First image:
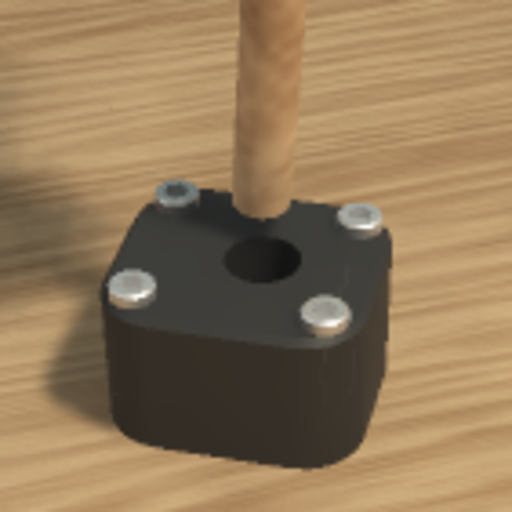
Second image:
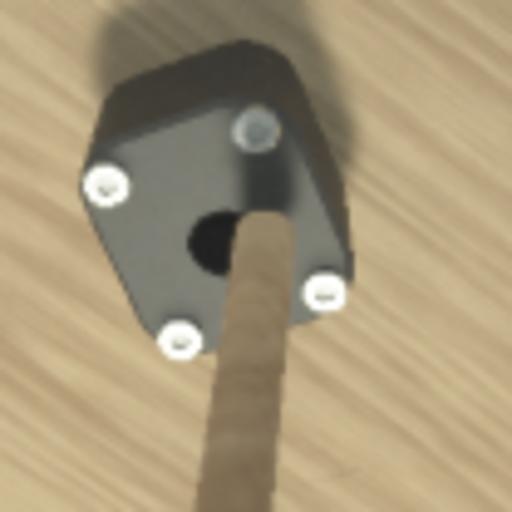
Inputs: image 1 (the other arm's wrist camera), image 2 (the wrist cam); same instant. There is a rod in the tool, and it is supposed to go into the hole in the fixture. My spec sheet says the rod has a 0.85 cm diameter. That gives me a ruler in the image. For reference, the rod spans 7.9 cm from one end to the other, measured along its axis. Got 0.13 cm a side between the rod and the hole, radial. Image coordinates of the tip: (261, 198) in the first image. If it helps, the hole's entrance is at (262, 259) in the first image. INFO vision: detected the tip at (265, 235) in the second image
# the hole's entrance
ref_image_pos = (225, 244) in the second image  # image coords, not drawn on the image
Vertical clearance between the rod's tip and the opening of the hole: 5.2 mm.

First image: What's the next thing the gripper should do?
Tilt the rod's tail end 3 degrees left and 7 degrees to the far side, pivoting on its tip. Move the rod 7 mm to the near side. Then push it straight in.
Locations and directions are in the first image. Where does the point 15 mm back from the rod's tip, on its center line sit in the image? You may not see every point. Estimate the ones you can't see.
(266, 112)
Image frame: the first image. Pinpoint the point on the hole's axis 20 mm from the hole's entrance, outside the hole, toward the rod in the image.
(261, 134)
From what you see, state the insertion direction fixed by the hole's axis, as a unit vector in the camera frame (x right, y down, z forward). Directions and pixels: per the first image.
[0.03, 0.68, 0.74]
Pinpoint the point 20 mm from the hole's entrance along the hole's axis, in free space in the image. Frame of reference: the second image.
(220, 321)
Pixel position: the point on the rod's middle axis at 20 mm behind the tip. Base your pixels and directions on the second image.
(254, 330)
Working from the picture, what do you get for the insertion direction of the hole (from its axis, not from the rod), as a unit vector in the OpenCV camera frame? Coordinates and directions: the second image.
[0.05, -0.30, 0.95]
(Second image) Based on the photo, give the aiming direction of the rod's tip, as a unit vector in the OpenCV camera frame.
[0.12, -0.42, 0.90]
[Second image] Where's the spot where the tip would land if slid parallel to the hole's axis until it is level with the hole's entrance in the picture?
(266, 217)
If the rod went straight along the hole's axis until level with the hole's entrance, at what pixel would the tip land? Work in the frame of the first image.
(261, 229)
